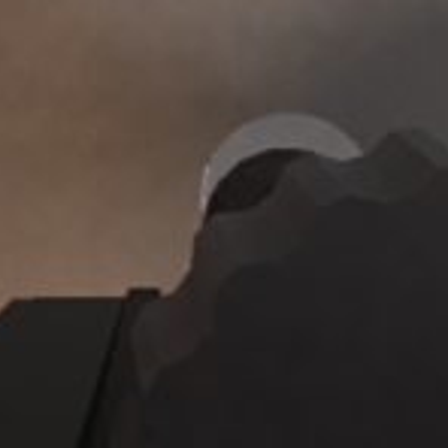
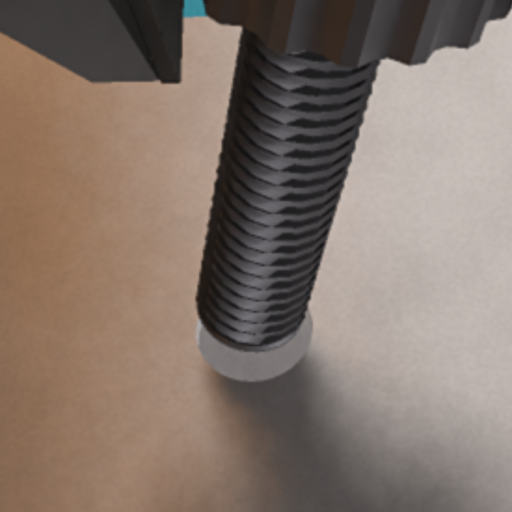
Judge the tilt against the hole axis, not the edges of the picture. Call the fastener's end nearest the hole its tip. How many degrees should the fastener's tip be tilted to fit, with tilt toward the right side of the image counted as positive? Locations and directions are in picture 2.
12°
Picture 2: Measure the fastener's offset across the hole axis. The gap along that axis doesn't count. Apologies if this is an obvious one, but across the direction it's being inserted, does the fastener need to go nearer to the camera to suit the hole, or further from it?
further
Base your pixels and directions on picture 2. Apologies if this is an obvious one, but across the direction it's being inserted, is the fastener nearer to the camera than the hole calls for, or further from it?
nearer
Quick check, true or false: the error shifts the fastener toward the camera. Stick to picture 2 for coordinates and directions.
True
